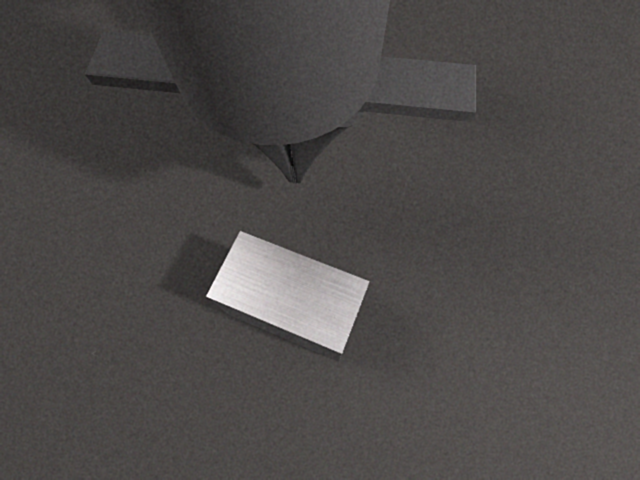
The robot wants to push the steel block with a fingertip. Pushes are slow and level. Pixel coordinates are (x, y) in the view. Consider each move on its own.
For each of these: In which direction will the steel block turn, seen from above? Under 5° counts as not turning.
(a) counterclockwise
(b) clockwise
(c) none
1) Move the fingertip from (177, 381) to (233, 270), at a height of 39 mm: b
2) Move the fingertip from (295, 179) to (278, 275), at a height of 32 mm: a
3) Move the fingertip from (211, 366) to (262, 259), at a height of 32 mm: b
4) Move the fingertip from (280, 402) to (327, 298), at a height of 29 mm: a
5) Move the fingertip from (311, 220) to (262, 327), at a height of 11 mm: a
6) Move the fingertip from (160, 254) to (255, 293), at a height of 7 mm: c
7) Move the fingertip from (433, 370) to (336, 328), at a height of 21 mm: c
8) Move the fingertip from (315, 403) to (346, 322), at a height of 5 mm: a
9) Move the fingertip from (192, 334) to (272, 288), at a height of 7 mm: b
